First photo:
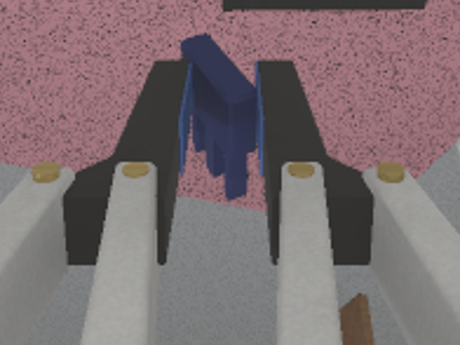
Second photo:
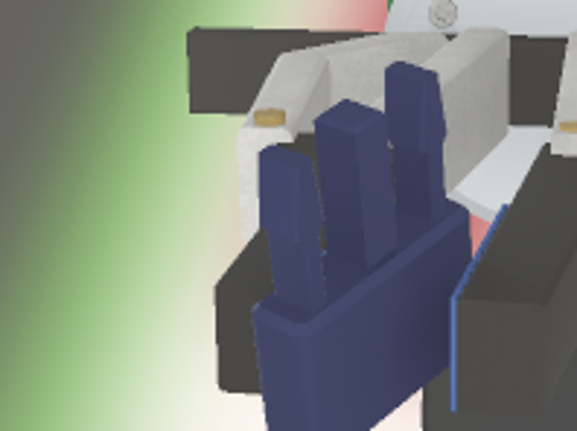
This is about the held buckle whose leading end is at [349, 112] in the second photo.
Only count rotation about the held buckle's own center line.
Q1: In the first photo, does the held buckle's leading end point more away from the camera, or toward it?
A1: away
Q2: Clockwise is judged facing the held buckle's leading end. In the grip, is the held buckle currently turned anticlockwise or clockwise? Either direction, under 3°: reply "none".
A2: clockwise
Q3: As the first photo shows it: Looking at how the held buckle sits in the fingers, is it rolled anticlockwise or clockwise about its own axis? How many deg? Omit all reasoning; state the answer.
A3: 28° anticlockwise
